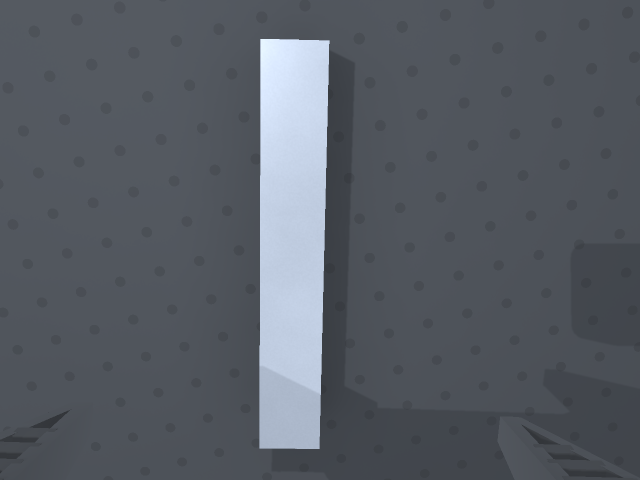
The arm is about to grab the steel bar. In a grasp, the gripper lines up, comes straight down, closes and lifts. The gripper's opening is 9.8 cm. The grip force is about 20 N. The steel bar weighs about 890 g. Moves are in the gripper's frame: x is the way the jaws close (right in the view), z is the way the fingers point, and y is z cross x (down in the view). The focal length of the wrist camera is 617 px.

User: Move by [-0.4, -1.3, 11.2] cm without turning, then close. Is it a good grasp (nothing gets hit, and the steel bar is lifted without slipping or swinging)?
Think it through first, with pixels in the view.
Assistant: Open fingertips: [175, 255] and [411, 265]
Their height above the table: 1.0 cm
Way in: clear.
The fingers overlap it by 1.9 cm from their tips.
Width at the pads: 2.4 cm
Once gripped, the pads press on it head-on.
Weight: about 890 g
Center of mass: [293, 249], 0.5 cm horizontally from the middle of where it's gripped
The pads can hold that.
Answer: Yes.

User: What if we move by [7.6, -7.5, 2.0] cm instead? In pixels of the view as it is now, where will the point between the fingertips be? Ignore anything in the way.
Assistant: [610, 120]

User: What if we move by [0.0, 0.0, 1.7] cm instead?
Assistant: [299, 390]

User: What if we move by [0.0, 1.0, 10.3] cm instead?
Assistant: [301, 320]

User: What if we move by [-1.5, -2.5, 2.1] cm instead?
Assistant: [247, 296]
